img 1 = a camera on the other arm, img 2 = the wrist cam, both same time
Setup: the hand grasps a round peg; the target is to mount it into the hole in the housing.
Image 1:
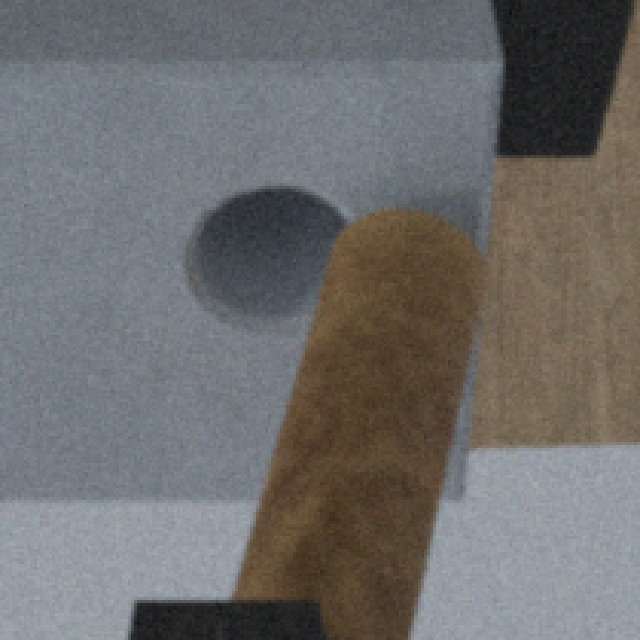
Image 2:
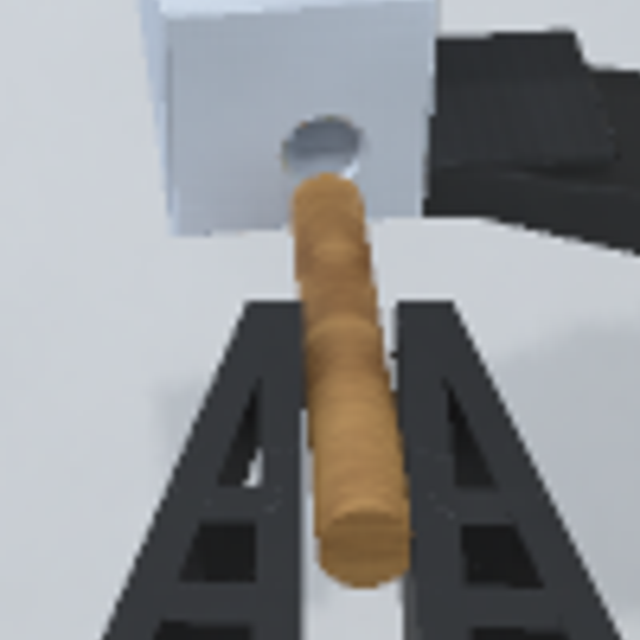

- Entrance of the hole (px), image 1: (276, 261)
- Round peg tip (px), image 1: (408, 269)
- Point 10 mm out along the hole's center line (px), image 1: (283, 401)
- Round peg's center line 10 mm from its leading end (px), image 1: (369, 426)
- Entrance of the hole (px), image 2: (323, 152)
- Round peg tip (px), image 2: (326, 206)
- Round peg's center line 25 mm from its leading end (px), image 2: (341, 337)
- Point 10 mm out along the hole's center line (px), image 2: (340, 219)
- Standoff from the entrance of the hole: 1 mm
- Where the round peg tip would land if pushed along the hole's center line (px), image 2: (325, 199)
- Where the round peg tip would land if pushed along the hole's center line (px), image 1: (407, 256)
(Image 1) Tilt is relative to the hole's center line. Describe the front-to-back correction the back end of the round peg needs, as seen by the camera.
Leaning toward the camera
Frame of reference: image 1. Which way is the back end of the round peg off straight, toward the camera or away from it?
Away from the camera, by 5°.
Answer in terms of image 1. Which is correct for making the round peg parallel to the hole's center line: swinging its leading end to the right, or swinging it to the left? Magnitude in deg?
Left, 14°
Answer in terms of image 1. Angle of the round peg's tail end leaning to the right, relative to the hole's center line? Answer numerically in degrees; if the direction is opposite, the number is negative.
-14
